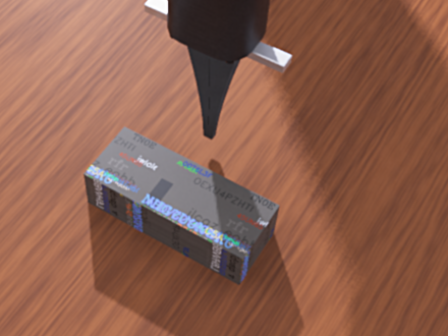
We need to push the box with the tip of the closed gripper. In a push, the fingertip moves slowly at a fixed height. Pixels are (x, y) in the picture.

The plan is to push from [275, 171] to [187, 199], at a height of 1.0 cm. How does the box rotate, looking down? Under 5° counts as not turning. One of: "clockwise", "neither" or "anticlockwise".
neither
